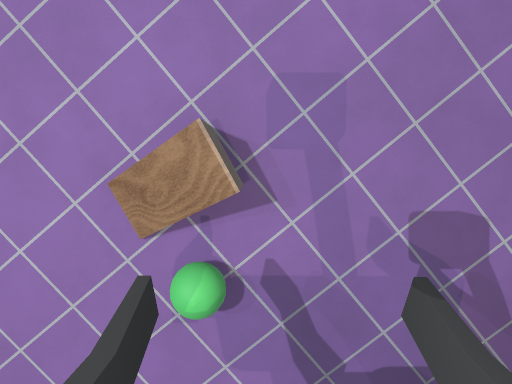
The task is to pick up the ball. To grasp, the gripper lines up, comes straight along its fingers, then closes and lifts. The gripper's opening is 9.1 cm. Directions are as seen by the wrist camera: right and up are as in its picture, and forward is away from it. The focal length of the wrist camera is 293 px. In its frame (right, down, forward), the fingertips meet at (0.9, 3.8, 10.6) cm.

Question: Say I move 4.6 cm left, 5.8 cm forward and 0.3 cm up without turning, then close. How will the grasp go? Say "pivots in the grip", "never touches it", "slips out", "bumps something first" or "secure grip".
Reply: never touches it
